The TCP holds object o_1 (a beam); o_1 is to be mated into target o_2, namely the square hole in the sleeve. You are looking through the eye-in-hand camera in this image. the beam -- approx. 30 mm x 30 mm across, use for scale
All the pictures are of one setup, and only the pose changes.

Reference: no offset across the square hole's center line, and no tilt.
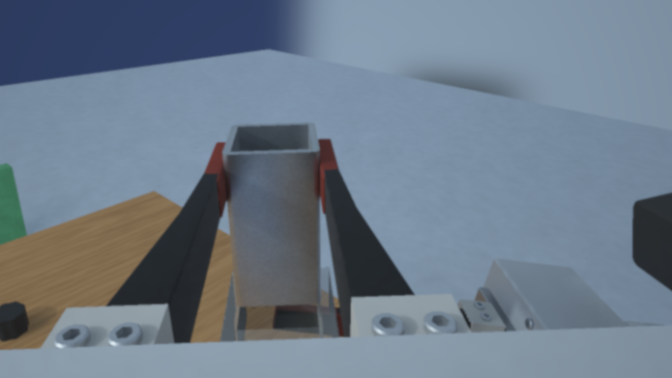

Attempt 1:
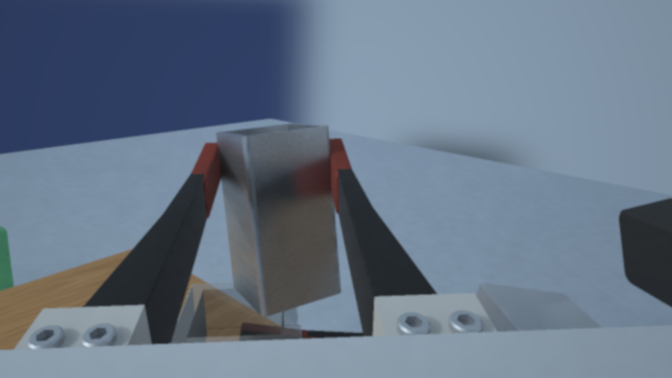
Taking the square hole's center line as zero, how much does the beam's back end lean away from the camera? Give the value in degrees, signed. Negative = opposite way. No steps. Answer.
+5
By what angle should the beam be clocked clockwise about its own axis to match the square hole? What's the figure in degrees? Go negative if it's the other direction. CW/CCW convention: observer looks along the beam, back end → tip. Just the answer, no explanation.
+26
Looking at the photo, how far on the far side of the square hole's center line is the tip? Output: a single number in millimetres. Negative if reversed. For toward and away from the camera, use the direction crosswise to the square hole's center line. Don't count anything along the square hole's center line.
+0.2
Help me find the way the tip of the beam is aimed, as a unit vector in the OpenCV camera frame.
[0.09, 0.98, 0.15]
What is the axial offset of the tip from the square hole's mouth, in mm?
6.8 mm

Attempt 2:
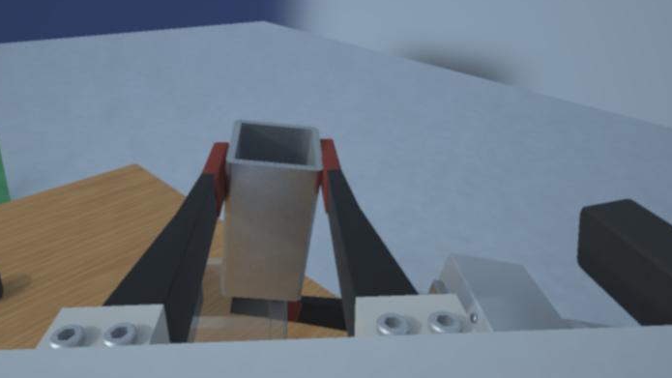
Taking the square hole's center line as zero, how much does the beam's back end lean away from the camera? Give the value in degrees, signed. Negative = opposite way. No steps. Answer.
-6
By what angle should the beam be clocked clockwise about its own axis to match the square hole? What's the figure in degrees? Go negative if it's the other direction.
0
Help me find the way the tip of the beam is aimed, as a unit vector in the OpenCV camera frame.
[-0.12, 0.85, 0.51]
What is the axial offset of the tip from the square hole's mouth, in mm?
9.9 mm

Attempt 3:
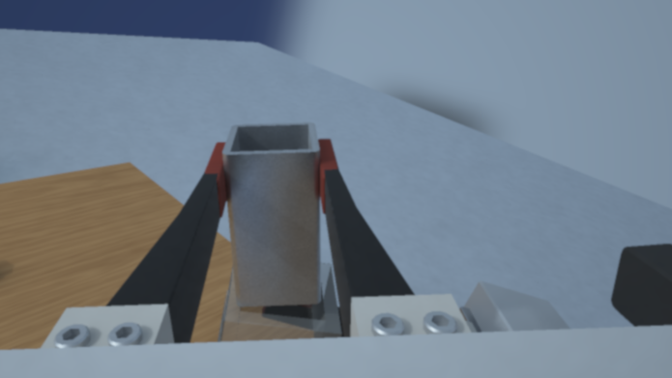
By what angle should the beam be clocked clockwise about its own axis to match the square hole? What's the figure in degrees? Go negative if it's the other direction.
0
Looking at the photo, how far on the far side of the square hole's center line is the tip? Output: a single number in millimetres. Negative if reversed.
-1.5
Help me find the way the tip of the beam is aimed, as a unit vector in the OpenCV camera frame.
[0.03, 0.93, 0.38]
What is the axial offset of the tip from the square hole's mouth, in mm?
5.0 mm

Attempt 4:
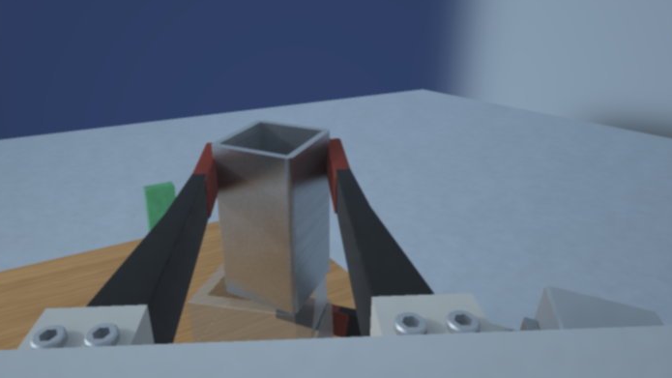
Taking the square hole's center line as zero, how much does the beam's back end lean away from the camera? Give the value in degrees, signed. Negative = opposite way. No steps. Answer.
-6
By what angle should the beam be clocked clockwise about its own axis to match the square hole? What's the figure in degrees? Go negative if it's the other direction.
-11
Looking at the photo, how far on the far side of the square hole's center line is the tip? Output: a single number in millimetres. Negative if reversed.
-6.5
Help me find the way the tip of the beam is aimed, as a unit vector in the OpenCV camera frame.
[0.03, 0.93, 0.38]
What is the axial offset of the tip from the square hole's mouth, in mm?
2.4 mm
